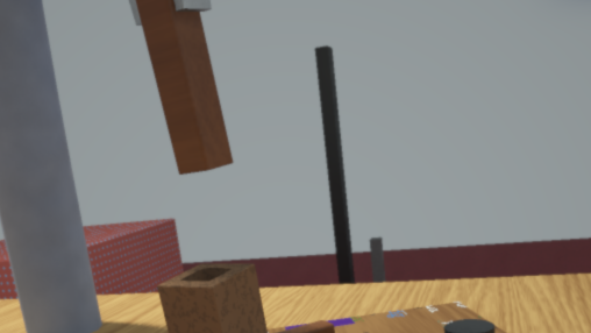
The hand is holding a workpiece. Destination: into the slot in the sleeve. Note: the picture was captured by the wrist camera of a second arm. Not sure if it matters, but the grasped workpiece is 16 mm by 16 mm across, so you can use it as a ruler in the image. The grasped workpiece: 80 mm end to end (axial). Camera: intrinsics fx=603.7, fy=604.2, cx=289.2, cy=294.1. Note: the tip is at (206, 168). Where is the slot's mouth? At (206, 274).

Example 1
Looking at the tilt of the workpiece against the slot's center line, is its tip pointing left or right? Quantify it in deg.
right, 1.6°
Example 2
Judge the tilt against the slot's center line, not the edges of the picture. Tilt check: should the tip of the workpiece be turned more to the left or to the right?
left
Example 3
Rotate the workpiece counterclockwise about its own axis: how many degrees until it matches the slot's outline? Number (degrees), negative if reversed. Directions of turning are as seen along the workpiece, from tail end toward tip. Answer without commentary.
3.4
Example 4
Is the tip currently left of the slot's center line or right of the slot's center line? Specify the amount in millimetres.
right, 8.7 mm
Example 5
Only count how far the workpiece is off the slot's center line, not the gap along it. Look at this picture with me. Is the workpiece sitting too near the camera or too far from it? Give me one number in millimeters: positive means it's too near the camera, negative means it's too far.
+12.5 mm
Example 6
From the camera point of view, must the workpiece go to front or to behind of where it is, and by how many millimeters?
To behind, 12.5 mm
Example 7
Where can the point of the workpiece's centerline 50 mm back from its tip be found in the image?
(173, 27)
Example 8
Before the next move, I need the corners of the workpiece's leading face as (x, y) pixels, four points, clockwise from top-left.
(176, 175), (205, 167), (235, 162), (208, 170)
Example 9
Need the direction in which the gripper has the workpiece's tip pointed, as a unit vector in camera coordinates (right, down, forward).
[0.20, 0.94, 0.29]
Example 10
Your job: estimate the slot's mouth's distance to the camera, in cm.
25.4 cm
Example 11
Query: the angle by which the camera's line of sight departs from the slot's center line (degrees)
75.4°
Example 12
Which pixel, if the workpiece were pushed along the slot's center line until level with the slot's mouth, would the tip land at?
(229, 277)
